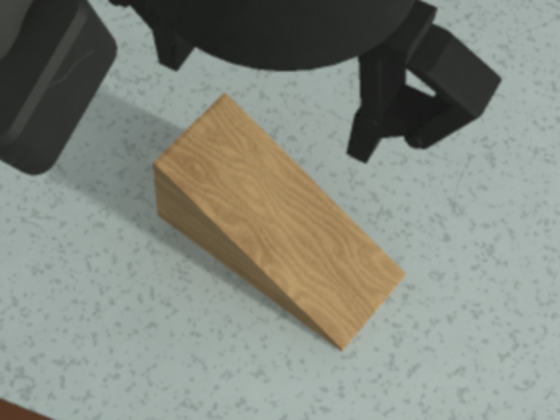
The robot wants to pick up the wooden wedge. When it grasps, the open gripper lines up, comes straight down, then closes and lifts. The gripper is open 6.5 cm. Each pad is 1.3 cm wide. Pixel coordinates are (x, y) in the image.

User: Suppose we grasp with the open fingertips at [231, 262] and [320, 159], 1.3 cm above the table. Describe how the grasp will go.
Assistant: It's held firmly, and lifts cleanly.
